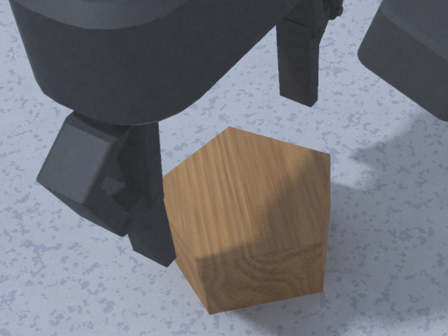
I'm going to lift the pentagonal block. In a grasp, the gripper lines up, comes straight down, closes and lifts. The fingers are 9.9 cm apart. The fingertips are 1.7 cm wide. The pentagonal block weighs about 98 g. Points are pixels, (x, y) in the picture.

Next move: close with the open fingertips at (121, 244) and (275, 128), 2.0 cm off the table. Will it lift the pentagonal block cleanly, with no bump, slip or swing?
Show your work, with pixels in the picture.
Way in: clear.
The fingers overlap it by 1.5 cm from their tips.
Width at the pads: 6.0 cm
Once gripped, the pads press on it about 20° from head-on.
Weight: about 98 g
Center of mass: (248, 218), 3.1 cm horizontally from the middle of where it's gripped
The pads can hold that.
Answer: Yes
